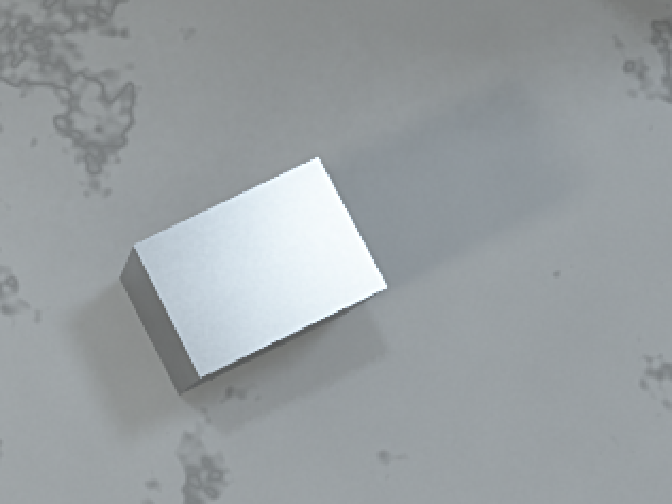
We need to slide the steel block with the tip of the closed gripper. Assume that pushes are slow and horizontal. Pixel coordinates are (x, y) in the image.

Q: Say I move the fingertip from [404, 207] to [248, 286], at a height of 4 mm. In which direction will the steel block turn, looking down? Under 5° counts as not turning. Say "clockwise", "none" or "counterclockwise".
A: none
